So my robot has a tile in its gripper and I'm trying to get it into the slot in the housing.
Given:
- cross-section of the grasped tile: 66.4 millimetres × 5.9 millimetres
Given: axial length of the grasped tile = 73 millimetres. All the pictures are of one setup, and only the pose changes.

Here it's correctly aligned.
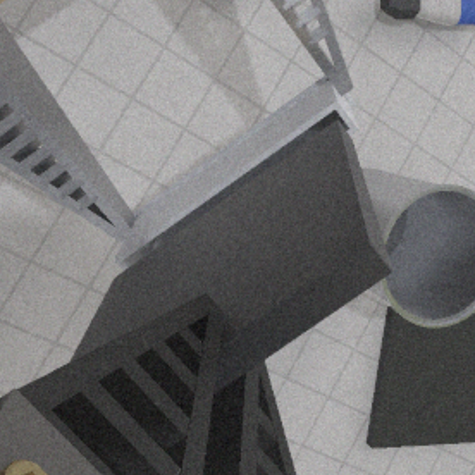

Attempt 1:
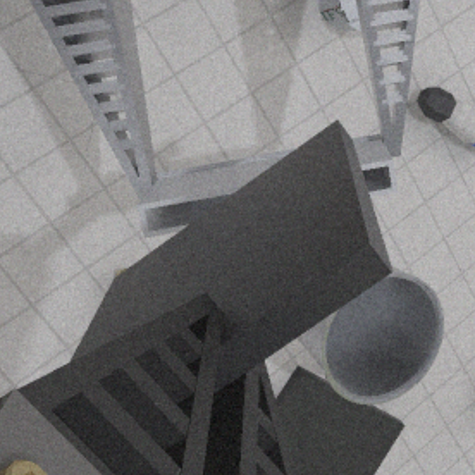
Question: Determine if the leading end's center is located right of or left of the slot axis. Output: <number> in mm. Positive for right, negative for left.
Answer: -8

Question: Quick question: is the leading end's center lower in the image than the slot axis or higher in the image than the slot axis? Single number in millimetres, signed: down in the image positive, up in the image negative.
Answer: -4

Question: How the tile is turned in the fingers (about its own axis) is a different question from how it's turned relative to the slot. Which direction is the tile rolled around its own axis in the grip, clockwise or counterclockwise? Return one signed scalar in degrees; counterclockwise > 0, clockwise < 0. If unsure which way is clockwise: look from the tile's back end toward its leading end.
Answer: 0

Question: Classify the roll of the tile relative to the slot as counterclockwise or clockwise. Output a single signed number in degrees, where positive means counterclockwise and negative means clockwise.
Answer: 26
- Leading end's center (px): [232, 208]
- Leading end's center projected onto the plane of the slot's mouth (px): [239, 186]
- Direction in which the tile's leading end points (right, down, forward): [-0.08, -0.25, 0.97]
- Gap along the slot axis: 22 mm

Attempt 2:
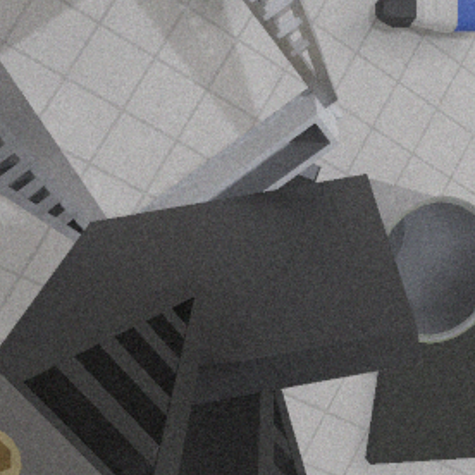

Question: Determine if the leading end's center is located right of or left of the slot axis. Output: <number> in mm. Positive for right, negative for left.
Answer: 4

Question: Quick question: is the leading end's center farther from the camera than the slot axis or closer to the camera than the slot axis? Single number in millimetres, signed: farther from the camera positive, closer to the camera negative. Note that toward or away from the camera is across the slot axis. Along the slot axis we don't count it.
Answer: -4

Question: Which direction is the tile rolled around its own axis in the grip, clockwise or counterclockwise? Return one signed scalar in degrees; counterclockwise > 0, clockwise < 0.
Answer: -26

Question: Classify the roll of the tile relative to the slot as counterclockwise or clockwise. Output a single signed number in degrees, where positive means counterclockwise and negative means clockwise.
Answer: -27
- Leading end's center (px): [232, 208]
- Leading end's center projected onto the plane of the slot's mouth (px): [233, 203]
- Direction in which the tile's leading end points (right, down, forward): [-0.08, -0.25, 0.97]
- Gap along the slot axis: 4 mm
